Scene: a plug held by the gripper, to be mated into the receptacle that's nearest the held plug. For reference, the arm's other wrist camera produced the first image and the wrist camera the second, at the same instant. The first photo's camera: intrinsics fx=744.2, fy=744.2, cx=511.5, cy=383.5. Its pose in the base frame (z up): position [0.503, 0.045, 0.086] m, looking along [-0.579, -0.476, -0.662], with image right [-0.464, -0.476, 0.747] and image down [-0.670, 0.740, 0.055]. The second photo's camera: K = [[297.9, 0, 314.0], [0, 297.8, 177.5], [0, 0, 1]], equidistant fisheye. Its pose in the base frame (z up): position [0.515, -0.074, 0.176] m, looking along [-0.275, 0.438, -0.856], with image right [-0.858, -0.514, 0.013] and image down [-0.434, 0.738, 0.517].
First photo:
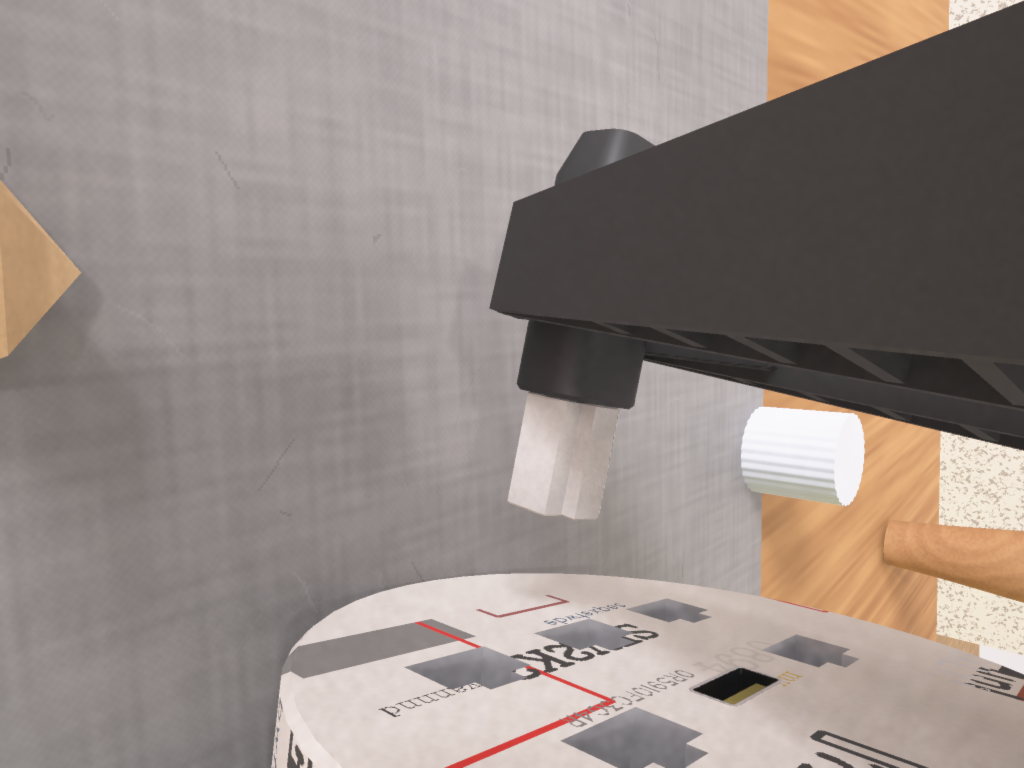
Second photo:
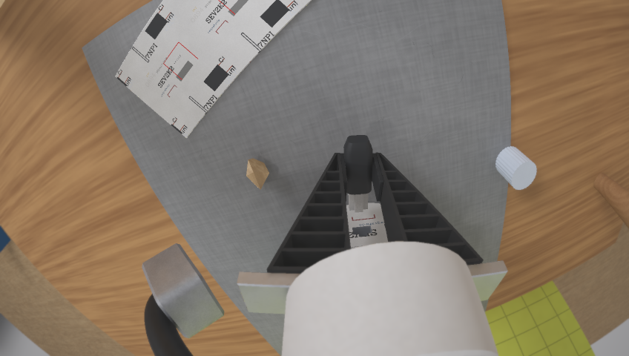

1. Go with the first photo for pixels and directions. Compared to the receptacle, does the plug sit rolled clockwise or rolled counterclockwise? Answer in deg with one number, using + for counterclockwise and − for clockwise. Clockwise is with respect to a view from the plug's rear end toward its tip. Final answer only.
-2

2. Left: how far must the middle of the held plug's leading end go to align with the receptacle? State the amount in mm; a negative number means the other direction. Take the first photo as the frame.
-5.6

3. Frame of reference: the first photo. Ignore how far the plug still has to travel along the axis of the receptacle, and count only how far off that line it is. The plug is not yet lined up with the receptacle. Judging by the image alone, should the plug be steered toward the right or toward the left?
Toward the right

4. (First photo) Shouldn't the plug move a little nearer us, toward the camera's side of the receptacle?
Yes

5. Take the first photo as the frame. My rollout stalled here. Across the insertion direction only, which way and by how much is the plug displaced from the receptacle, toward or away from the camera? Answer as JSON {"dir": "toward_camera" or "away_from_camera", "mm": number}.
{"dir": "away_from_camera", "mm": 2.2}

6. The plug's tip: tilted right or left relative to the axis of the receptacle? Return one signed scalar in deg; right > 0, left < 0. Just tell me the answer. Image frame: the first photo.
-5

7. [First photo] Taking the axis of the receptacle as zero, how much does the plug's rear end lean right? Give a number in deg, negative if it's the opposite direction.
5

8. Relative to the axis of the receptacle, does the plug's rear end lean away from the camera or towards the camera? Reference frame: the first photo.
towards

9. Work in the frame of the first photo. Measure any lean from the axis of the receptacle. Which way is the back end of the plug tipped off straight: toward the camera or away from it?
The back end is tipped toward the camera.
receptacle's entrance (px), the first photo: (585, 633)
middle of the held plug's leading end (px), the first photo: (553, 509)
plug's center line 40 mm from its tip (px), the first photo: (610, 214)
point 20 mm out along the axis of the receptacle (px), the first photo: (599, 479)
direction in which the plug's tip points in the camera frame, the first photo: [-0.19, 0.98, 0.03]
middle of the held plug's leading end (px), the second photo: (358, 206)
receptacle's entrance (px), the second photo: (362, 230)
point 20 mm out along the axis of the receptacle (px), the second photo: (361, 205)
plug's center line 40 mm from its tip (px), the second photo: (358, 153)
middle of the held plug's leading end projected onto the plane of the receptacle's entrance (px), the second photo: (358, 224)
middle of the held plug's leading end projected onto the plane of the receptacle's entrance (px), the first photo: (543, 623)

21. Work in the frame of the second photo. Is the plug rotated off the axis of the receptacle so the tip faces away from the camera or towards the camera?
away
